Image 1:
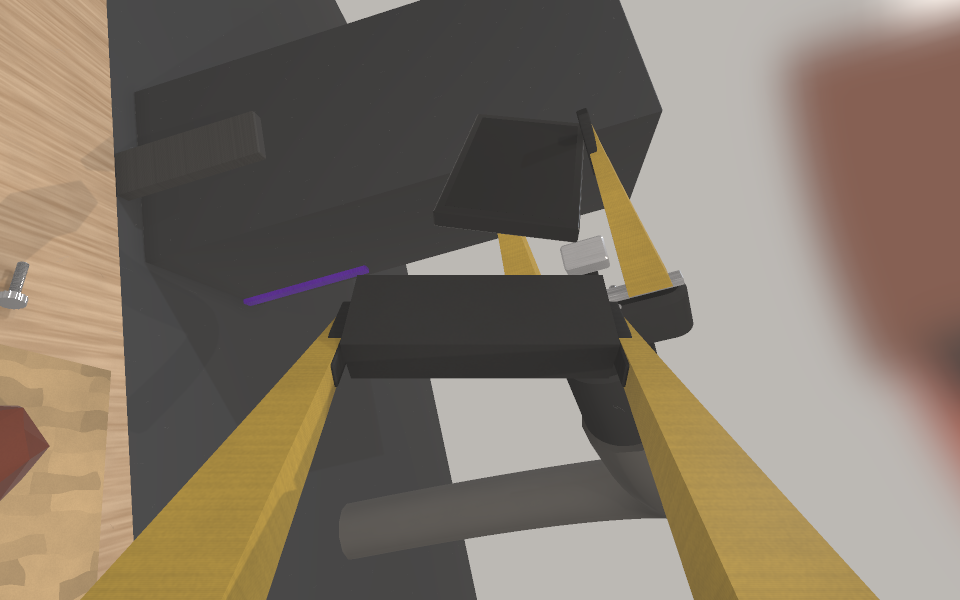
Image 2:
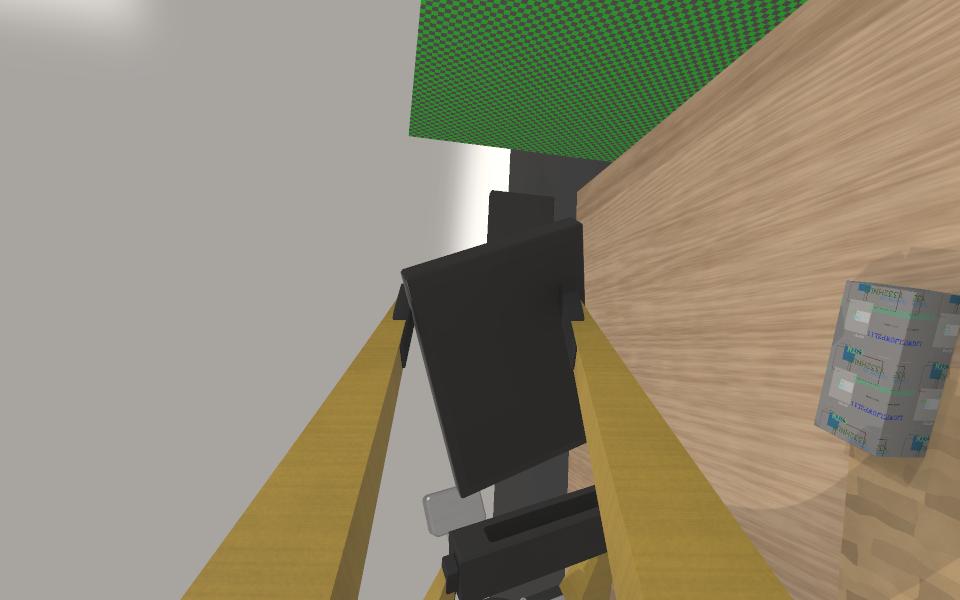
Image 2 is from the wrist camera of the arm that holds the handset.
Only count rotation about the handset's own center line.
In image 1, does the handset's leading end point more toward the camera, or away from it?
Toward
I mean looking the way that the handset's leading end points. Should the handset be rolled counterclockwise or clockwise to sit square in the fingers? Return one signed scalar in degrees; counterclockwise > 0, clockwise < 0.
-23.6
